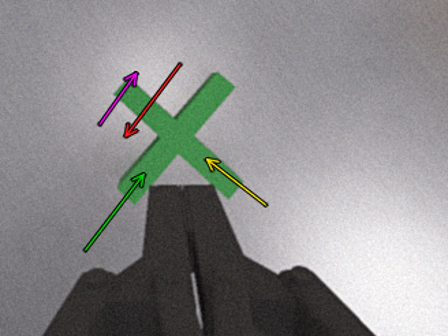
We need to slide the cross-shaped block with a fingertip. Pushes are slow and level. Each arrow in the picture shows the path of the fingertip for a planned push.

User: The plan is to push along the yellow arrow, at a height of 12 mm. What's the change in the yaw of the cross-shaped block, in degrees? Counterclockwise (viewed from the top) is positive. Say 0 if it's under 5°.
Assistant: 0
